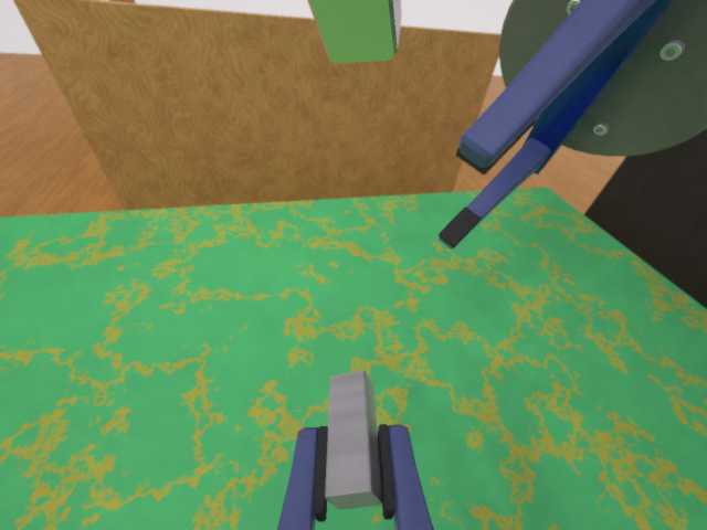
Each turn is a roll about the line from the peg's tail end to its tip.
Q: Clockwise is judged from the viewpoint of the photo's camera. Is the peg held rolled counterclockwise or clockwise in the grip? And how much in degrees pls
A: 17° counterclockwise
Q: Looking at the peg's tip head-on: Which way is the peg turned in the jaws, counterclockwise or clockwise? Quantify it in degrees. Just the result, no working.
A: 17° clockwise
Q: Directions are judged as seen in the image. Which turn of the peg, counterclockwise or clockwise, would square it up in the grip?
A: Clockwise
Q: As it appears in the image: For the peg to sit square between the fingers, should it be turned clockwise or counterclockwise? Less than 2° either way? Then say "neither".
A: Clockwise
